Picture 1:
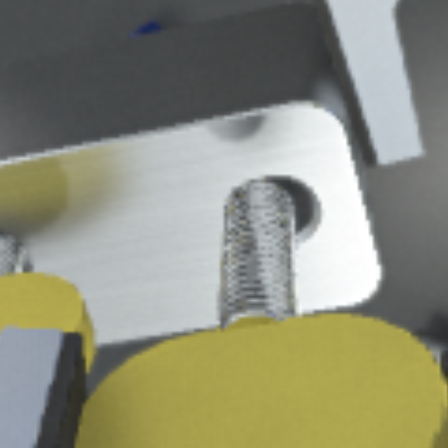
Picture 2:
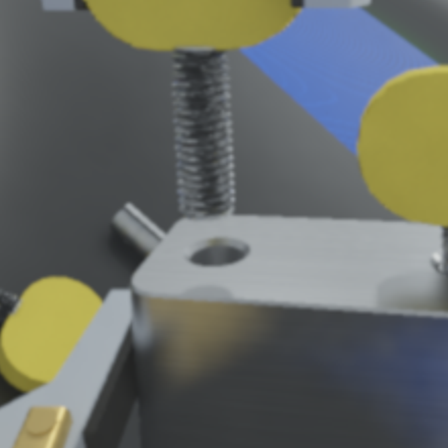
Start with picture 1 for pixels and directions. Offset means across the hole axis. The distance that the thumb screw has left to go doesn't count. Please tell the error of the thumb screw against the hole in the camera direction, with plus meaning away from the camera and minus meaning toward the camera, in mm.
-8.3 mm
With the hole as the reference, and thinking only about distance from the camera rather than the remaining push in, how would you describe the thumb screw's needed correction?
Further from the camera
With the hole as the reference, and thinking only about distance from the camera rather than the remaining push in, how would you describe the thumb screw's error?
Closer to the camera than the target
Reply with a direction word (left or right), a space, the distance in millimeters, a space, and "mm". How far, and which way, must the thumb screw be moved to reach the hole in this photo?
right 2.8 mm
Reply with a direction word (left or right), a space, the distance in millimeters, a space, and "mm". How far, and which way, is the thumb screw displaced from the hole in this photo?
left 2.8 mm
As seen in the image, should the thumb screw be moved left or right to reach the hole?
Right
